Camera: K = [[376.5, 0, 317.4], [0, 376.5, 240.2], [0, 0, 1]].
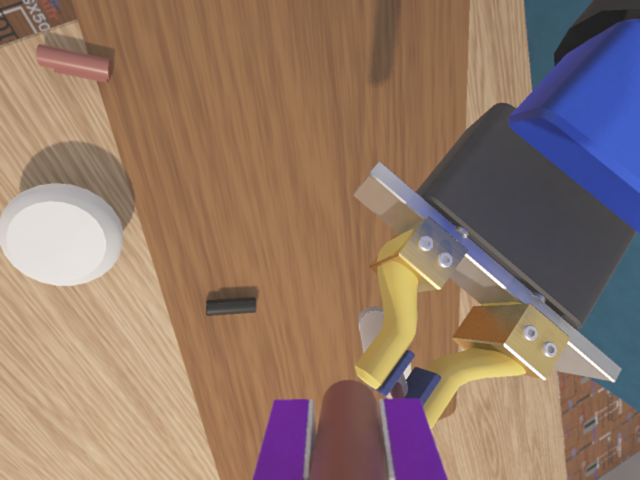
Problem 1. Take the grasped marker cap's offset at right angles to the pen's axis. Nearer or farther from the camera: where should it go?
farther
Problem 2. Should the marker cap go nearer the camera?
No
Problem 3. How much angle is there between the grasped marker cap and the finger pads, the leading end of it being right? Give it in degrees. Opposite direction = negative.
2.0
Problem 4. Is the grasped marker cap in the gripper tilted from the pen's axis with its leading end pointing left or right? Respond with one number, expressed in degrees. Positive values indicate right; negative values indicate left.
2.0
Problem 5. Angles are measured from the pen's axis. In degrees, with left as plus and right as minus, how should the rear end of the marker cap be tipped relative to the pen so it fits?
-2.0°
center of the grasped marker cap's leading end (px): (349, 406)
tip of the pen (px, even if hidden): (400, 405)
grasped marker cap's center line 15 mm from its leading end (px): (348, 444)
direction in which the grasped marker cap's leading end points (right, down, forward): [0.09, -0.07, 0.99]
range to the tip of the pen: 12.8 cm
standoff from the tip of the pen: 25 mm
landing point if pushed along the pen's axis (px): (347, 364)
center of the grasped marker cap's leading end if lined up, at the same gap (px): (417, 458)
